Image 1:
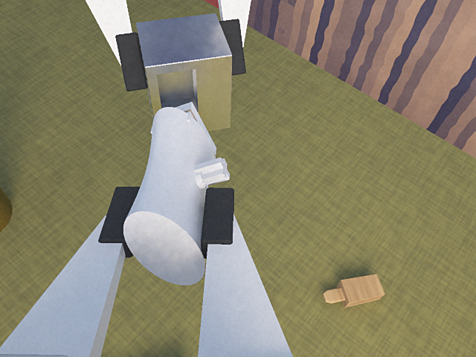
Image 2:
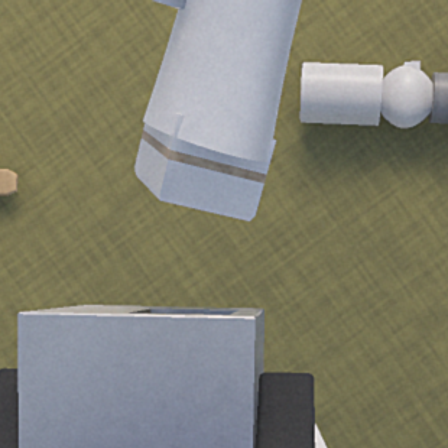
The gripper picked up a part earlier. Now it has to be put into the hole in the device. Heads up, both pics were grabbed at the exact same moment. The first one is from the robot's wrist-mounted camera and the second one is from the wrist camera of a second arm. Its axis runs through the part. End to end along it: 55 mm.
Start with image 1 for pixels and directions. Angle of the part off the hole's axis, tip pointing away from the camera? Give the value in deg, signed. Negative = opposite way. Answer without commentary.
13
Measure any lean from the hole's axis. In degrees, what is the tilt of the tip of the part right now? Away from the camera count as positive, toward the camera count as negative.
+13°
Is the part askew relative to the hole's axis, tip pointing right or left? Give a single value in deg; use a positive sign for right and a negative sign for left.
14
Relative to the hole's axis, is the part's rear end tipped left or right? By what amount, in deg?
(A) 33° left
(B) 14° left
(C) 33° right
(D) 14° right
B
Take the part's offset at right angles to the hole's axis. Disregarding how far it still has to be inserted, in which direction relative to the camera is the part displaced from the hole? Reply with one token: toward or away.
away
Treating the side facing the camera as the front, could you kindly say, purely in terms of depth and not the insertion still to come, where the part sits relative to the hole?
Behind it
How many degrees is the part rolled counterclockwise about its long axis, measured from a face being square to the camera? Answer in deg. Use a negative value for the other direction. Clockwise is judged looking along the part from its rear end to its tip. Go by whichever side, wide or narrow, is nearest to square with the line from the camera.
34
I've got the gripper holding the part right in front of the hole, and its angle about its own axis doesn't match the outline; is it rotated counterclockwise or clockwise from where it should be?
It's rotated 22° counterclockwise from where it should be.
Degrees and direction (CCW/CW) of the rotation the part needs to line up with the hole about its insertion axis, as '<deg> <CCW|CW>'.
22 CW
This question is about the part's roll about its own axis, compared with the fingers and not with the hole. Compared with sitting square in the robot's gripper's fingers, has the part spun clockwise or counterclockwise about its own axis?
counterclockwise
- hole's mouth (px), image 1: [178, 94]
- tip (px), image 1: [187, 129]
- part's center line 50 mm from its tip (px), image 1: [168, 235]
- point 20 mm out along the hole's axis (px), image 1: [188, 132]
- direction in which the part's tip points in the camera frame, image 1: [0.01, -0.66, 0.75]
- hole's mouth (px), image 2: [187, 311]
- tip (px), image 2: [190, 196]
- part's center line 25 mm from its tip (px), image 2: [234, 23]
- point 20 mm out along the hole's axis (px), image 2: [188, 173]
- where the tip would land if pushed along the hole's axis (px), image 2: [188, 311]
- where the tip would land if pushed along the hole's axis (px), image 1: [179, 98]
